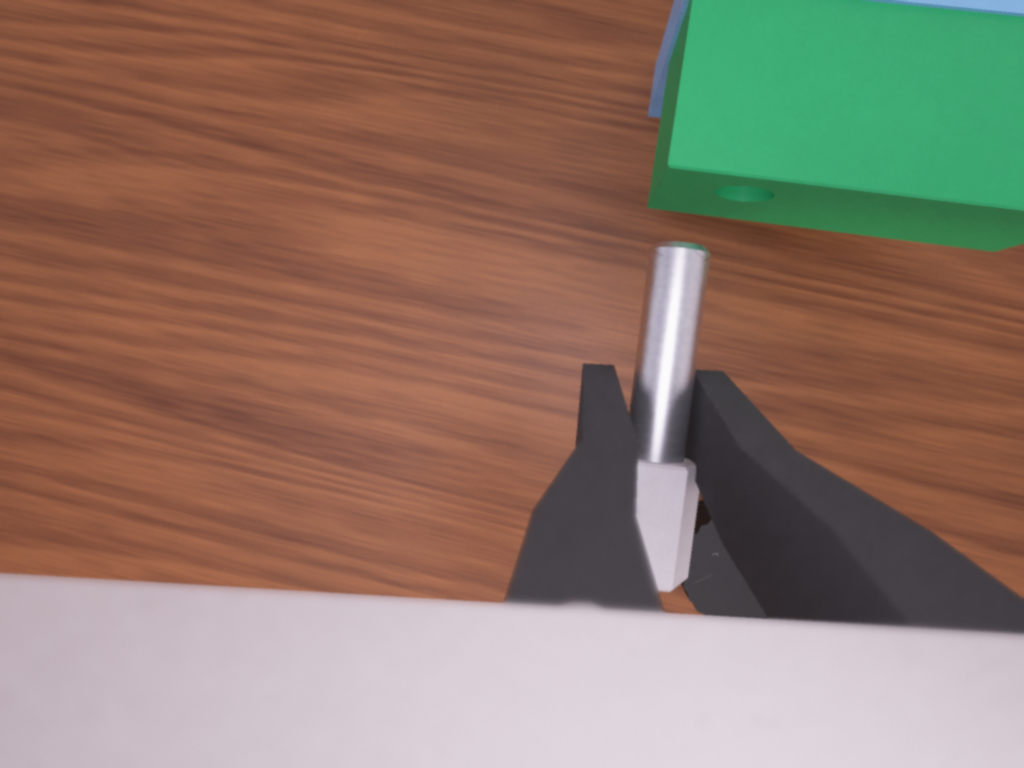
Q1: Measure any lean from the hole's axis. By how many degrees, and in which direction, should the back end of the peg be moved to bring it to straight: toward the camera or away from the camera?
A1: 3°, toward the camera
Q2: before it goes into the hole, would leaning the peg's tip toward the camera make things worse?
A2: yes
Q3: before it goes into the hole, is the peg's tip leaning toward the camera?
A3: yes
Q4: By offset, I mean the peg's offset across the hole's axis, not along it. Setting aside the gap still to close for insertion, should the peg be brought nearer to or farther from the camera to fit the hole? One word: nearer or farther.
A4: farther
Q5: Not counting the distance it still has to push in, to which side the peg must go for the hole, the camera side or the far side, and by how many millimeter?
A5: To the far side, 10 mm.
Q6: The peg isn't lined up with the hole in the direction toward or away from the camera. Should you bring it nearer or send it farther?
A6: Farther
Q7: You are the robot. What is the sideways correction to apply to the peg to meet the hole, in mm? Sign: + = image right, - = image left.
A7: +9 mm
